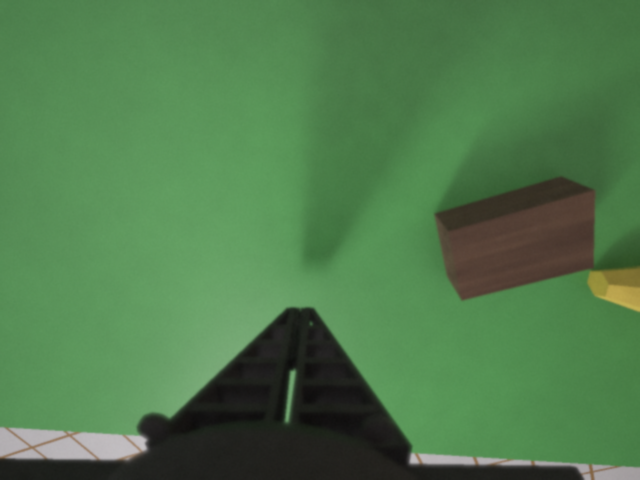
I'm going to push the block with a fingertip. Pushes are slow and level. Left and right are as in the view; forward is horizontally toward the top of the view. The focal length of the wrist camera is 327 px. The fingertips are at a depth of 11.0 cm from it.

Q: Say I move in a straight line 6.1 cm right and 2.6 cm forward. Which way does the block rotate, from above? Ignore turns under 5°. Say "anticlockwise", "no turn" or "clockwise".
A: no turn

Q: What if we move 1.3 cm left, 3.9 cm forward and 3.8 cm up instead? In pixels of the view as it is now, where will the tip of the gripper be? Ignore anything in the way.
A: [207, 272]
